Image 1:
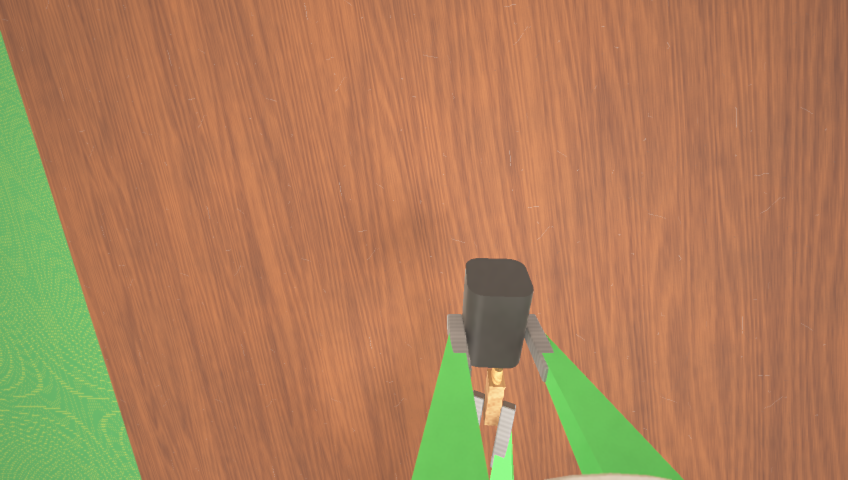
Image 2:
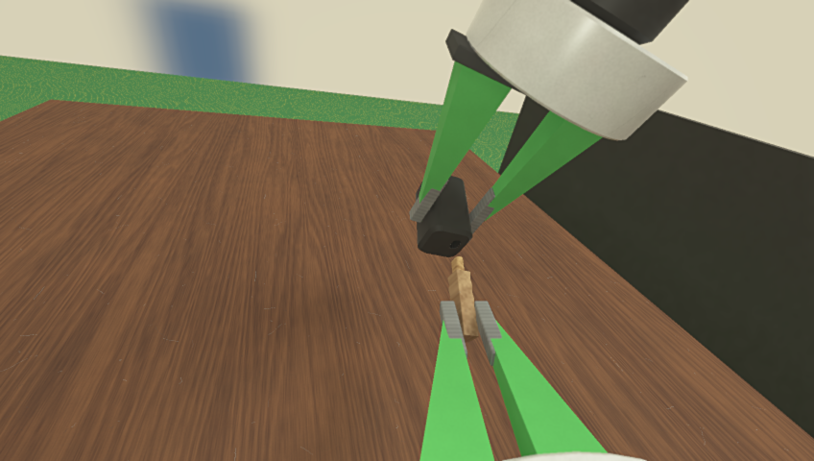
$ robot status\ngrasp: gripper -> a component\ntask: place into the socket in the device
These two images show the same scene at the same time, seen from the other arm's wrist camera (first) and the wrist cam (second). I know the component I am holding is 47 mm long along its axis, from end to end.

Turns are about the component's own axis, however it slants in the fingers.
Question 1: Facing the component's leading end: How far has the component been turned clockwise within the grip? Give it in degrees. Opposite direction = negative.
-19
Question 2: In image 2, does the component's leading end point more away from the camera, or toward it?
away
